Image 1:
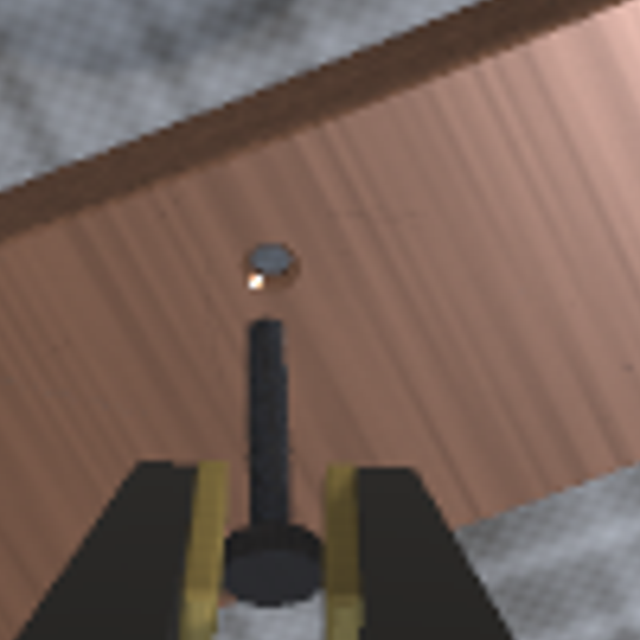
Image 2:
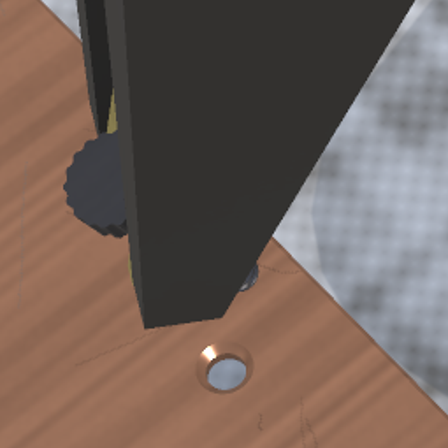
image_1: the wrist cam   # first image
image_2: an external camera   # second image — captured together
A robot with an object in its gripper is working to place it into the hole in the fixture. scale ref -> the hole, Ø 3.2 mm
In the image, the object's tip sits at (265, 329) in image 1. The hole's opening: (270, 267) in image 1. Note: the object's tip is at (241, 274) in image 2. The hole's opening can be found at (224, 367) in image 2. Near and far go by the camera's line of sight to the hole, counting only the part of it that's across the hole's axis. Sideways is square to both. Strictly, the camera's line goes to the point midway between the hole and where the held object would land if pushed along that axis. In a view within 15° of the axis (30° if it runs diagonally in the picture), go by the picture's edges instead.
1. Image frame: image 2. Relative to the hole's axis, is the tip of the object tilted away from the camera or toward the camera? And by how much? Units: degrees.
away, 3°
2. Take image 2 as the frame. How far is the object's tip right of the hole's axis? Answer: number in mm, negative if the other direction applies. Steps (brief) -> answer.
Tip at (241, 274), hole at (224, 367)
Gap along the axis ≈ 14.5 mm
Pushed straight in, it lands at (269, 356)
Its miss has a component of 45.9 px right
Scale that way ≈ 12.67 px/mm
Offset = 45.9 / 12.67 = 3.6 mm
So: 3.6
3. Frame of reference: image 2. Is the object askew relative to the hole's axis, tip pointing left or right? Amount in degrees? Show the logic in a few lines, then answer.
Tip at (241, 274)
20 mm back along its center line: (125, 188)
If it were straight, that would be at (198, 145)
The difference has a component of 83.8 px left
At about 14.46 px/mm, that's 83.8 / 14.46 = 5.8 mm
Its rear end leans asin(5.8 / 20) = 17° that way, so its tip points right
So: right, 17°
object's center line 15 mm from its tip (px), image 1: (270, 494)
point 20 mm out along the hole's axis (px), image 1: (260, 412)
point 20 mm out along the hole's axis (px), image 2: (182, 253)
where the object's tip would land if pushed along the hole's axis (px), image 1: (272, 227)
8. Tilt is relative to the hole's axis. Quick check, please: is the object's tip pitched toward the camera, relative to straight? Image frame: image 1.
Yes
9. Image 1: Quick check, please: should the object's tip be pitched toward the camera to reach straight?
No
